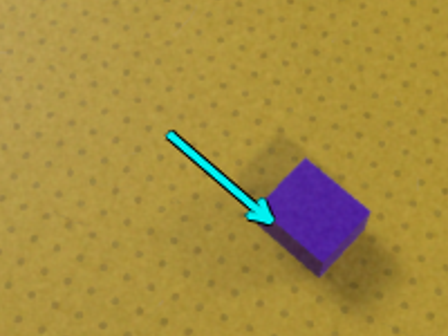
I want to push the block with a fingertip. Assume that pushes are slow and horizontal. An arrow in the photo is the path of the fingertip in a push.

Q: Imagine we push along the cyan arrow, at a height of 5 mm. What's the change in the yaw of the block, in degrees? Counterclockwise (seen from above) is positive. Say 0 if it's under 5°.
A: 28
